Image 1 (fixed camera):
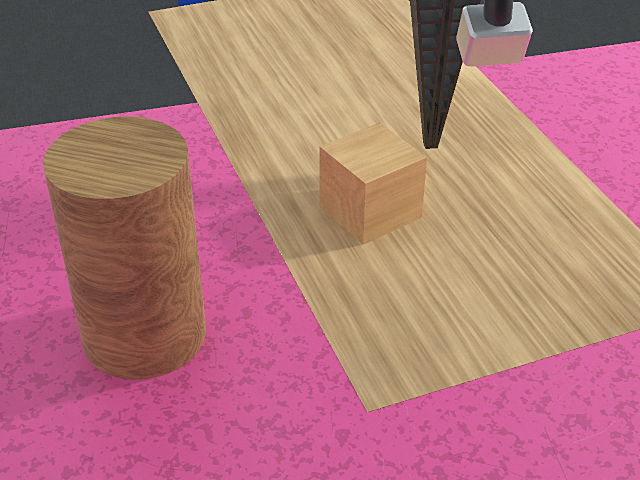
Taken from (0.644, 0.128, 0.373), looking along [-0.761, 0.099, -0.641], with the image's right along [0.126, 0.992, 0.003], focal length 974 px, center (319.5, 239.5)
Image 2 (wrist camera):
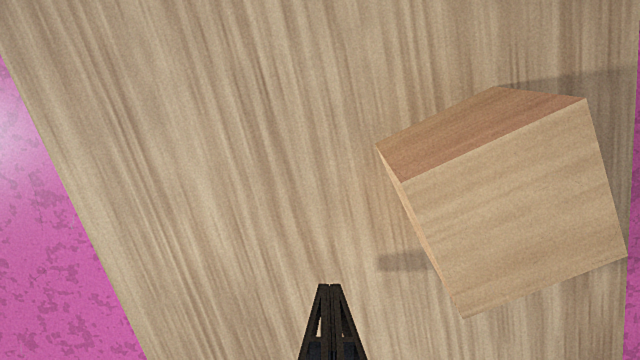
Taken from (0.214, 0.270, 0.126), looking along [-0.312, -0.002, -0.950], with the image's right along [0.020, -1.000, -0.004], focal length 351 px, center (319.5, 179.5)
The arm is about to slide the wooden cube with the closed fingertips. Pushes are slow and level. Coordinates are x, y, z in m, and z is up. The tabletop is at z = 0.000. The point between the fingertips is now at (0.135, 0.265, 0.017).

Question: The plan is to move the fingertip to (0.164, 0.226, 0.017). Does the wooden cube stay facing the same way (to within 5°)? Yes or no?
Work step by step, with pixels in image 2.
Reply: The push goes from (329, 292) to (447, 222).
In image 2, it goes mostly right.
The center of mass is at (479, 190). Projected to the push's height, it's at (472, 184).
The push's line passes below the center of mass.
Pushing right, below the center of mass, turns it counterclockwise.
Answer: No
